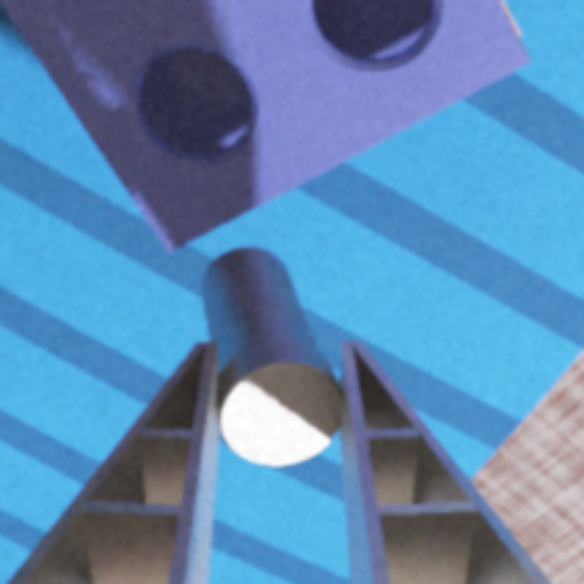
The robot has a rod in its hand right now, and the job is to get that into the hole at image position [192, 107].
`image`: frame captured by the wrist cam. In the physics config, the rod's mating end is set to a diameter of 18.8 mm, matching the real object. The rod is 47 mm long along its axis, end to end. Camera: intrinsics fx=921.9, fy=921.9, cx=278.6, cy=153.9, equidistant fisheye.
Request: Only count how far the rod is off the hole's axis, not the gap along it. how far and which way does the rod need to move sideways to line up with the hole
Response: 21.9 mm left

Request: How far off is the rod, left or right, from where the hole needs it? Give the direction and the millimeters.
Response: 21.9 mm right

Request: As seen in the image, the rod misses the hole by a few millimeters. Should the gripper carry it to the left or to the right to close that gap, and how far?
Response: To the left, 21.9 mm

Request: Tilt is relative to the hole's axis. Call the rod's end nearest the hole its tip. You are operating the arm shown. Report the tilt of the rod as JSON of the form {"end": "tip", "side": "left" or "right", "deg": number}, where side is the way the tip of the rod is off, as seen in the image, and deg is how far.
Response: {"end": "tip", "side": "left", "deg": 14}

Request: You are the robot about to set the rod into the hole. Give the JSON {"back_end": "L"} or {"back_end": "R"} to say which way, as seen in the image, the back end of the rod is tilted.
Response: {"back_end": "R"}

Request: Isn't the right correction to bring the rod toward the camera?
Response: Yes

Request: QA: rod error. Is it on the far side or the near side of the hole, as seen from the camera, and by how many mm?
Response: Far side, 31.3 mm

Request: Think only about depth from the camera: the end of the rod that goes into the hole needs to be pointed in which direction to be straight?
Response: Toward the camera

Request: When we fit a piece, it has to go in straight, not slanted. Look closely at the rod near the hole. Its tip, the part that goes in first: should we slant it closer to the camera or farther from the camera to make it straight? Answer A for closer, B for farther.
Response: A

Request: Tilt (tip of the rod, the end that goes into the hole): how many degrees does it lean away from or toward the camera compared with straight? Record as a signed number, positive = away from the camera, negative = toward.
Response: 5°
